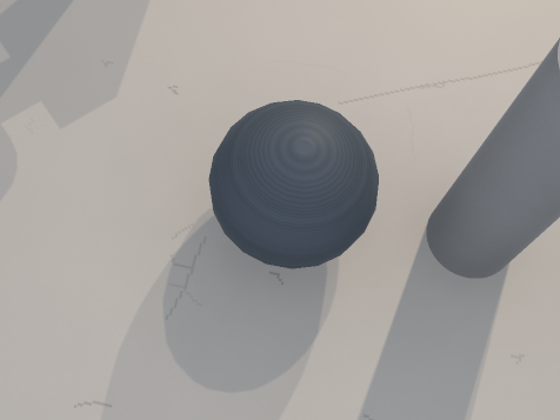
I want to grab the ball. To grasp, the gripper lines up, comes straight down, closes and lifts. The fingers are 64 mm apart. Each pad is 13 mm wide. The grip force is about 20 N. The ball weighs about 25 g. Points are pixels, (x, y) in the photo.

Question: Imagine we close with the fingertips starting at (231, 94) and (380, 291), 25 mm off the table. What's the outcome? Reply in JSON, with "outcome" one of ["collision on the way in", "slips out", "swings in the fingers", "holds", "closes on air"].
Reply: {"outcome": "holds"}
